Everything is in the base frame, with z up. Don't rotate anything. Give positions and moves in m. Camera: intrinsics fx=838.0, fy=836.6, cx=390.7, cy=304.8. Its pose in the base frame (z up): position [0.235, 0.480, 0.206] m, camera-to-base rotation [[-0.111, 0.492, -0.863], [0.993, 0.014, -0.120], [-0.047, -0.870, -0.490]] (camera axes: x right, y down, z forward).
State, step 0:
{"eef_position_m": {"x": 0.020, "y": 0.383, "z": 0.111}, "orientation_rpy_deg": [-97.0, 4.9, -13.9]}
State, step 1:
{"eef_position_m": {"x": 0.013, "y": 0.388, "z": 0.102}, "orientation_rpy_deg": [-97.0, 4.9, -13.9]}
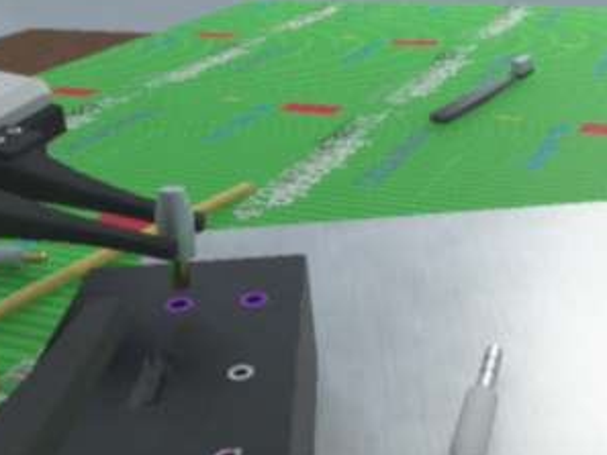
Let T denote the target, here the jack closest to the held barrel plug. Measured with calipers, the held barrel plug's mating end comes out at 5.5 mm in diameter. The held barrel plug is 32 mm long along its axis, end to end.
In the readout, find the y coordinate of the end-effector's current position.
0.388 m

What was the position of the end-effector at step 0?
{"x": 0.020, "y": 0.383, "z": 0.111}

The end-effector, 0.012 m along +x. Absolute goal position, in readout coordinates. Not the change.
{"x": 0.025, "y": 0.388, "z": 0.102}

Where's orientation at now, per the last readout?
[-97.0, 4.9, -13.9]
